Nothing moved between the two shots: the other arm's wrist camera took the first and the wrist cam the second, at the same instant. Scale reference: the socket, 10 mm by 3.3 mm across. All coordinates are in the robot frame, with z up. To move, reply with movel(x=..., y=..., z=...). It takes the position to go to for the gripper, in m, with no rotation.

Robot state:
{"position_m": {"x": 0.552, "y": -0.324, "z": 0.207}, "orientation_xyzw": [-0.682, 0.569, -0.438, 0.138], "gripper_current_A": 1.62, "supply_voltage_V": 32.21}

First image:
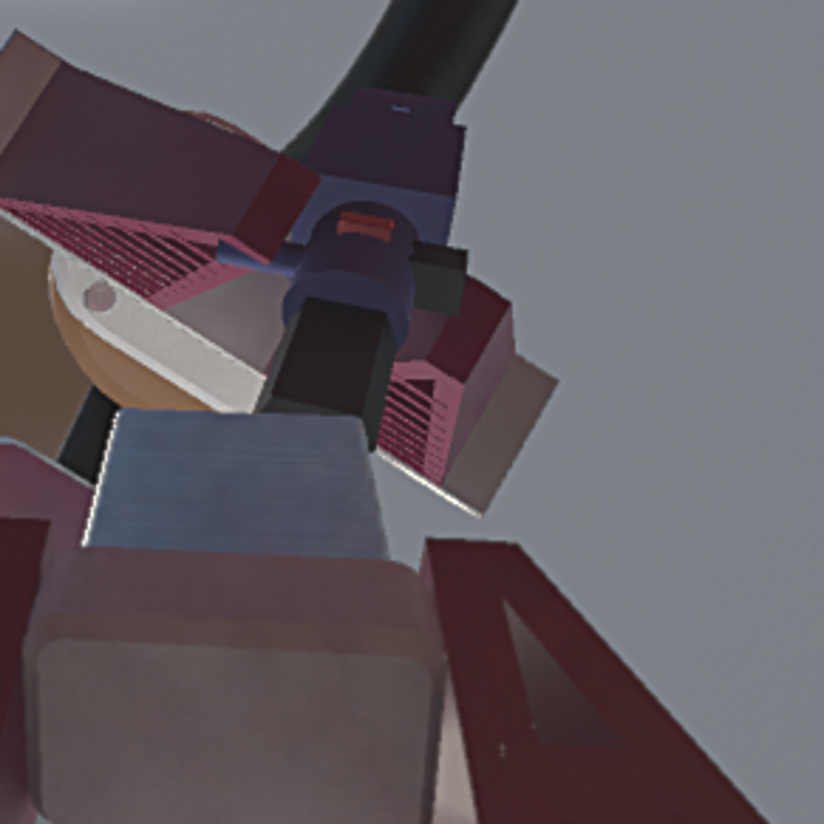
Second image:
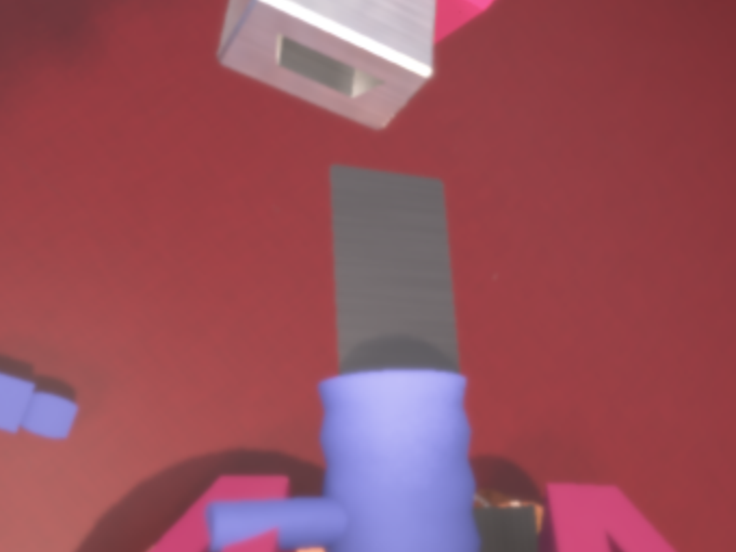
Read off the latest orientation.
[-0.682, 0.569, -0.438, 0.138]
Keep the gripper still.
movel(x=0.552, y=-0.324, z=0.207)
